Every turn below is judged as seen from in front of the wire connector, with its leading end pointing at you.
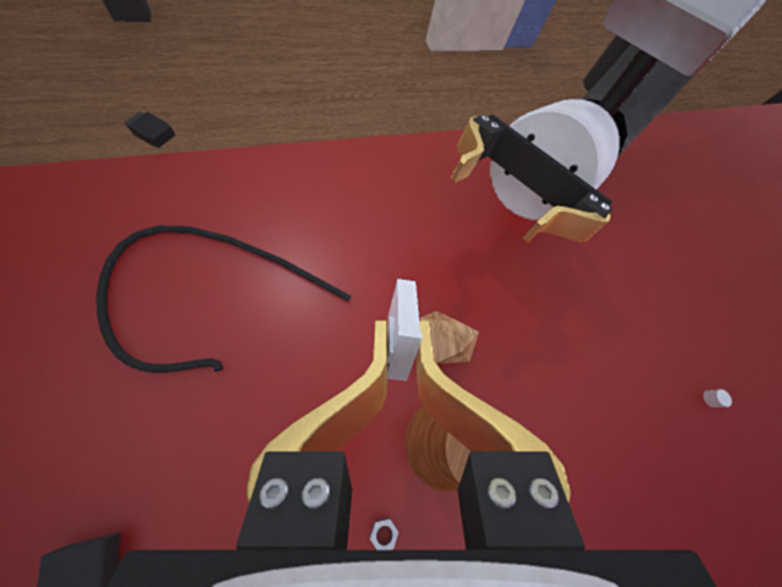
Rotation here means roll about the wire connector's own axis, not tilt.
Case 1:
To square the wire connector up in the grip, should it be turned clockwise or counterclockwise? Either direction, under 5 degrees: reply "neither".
clockwise

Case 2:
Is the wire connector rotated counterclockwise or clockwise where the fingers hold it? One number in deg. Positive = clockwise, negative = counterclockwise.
-11
